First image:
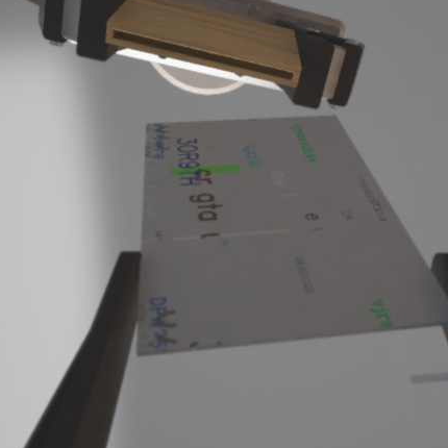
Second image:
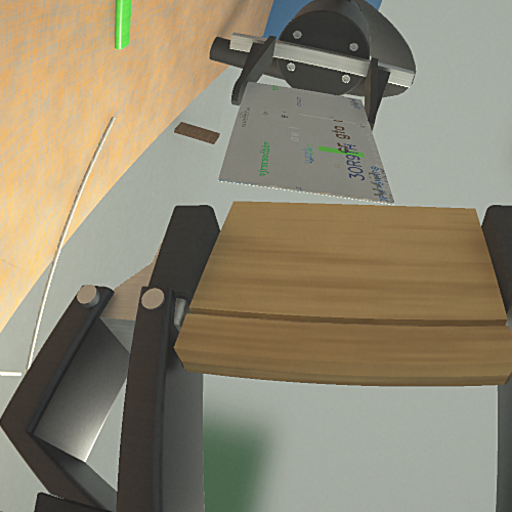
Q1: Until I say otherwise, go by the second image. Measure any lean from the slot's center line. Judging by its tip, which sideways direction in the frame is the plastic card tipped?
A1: Right
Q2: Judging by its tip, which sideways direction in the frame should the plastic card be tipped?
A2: Left
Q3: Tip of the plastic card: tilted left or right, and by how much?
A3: Right by 8.1°
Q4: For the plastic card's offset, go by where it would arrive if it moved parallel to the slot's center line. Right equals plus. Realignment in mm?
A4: 13 mm
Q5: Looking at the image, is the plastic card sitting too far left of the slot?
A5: Yes
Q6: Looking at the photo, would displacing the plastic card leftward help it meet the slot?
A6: No
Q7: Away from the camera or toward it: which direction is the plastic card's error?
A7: Away from the camera.
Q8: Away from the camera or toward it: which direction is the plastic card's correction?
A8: Toward the camera.
